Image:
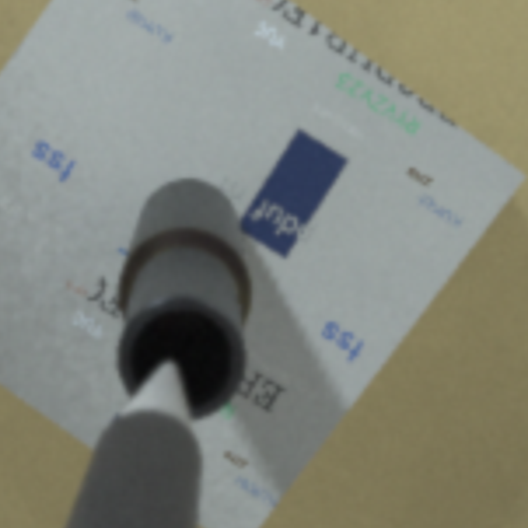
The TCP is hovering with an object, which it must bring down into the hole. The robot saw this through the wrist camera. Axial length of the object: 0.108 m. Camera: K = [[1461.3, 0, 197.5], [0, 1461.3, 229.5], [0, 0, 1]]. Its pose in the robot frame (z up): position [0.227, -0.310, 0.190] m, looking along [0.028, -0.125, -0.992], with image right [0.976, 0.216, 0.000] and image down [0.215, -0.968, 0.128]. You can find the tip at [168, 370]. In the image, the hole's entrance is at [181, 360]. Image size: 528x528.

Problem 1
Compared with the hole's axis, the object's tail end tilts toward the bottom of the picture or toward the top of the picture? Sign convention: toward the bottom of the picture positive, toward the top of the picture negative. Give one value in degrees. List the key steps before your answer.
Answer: Tip at [168, 370]
50 mm back along its center line: [137, 508]
If it were straight, that would be at [154, 522]
The difference has a component of 14.4 px toward the top of the picture
At about 13.17 px/mm, that's 14.4 / 13.17 = 1.1 mm
Its tail end leans asin(1.1 / 50) = 1° that way, so its tip points toward the bottom of the picture
So: -1
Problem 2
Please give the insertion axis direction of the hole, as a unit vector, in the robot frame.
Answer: [0.00, 0.00, -1.00]
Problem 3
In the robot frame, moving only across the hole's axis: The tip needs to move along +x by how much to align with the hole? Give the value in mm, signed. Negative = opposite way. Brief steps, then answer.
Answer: Move right ≈ 1.3 mm, along [0.98, 0.22, 0.00]
Move toward the bottom of the picture ≈ 0.0 mm, along [0.22, -0.98, 0.00]
x: 1.3 × 0.98 + 0.0 × 0.22 = 1.3 mm
So: 1.3
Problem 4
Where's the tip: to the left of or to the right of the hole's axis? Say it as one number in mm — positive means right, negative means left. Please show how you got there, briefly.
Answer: Tip at [168, 370], hole at [181, 360]
Gap along the axis ≈ 4.9 mm
Pushed straight in, it lands at [169, 360]
Its miss has a component of 12.1 px left
Scale that way ≈ 9.03 px/mm
Offset = 12.1 / 9.03 = 1.3 mm
So: -1.3
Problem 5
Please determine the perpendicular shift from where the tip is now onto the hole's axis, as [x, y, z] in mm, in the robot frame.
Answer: [1.3, 0.3, 0.0]
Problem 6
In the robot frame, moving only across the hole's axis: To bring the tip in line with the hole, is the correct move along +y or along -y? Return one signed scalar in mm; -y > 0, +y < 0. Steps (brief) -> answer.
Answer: Move right ≈ 1.3 mm, along [0.98, 0.22, 0.00]
Move toward the bottom of the picture ≈ 0.0 mm, along [0.22, -0.98, 0.00]
y: 1.3 × 0.22 + 0.0 × -0.98 = 0.3 mm
So: -0.3
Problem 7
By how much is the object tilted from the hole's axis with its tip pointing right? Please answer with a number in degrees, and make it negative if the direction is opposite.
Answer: 1
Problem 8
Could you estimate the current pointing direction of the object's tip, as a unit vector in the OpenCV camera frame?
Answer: [0.03, -0.11, 0.99]
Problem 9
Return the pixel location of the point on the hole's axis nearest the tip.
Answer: [181, 370]
